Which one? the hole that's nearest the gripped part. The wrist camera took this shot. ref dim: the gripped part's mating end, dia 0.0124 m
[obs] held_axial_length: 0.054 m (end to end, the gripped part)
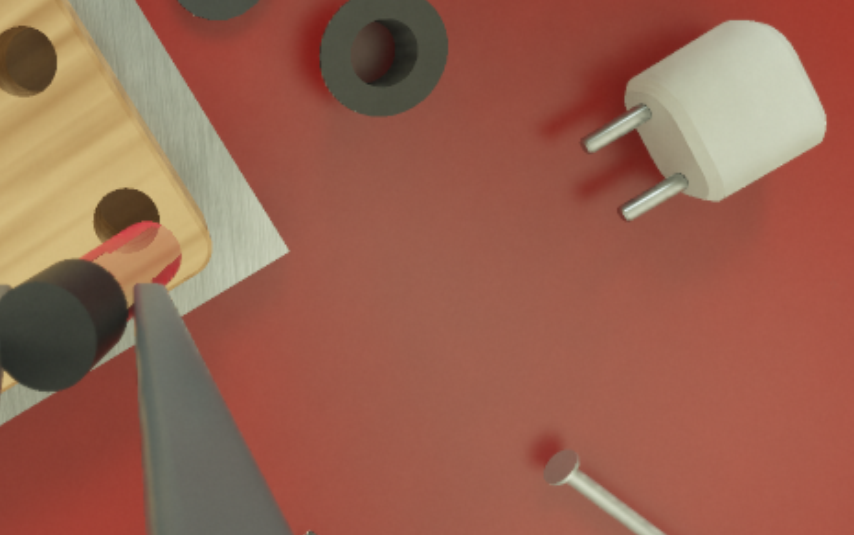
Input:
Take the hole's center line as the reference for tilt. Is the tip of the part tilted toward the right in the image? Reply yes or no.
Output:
yes
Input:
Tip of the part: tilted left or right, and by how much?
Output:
Right by 15°
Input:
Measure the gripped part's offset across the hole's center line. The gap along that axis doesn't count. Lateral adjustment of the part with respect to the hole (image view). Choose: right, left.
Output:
Left
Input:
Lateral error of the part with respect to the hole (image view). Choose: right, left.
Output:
Right
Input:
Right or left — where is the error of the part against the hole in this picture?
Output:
Right
